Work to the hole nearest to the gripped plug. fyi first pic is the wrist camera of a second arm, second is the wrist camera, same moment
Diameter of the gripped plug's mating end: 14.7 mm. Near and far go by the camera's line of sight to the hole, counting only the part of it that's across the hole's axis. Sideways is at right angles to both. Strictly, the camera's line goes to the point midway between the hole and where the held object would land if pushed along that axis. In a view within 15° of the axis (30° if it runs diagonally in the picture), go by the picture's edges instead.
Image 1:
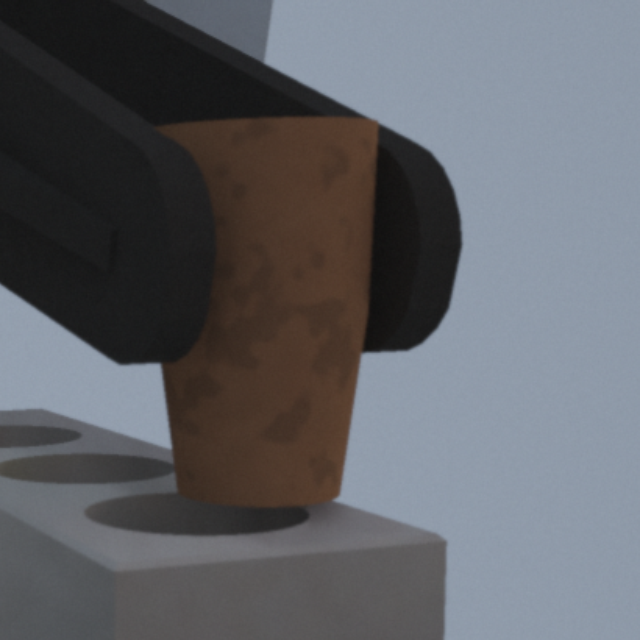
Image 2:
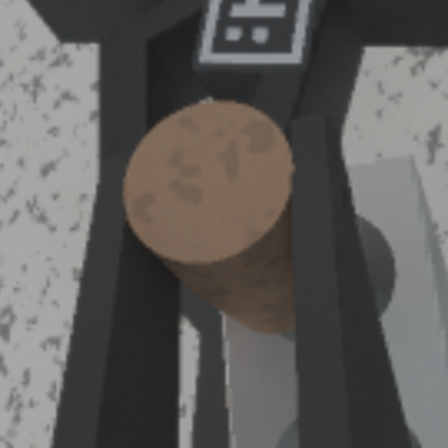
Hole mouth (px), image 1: (195, 512)
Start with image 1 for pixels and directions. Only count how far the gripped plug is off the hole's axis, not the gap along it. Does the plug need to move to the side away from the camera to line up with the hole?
No
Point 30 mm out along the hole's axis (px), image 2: (252, 149)
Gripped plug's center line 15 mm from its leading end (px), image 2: (238, 227)
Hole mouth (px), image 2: (323, 275)
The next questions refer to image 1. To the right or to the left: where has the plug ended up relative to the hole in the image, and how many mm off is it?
To the right, 4.3 mm
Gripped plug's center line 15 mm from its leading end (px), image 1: (259, 282)
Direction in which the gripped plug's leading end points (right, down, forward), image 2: [0.27, 0.48, 0.83]
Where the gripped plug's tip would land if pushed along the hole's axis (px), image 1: (257, 506)
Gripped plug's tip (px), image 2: (275, 282)
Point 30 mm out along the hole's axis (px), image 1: (196, 79)
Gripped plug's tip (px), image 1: (257, 491)
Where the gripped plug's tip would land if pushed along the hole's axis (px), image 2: (277, 285)
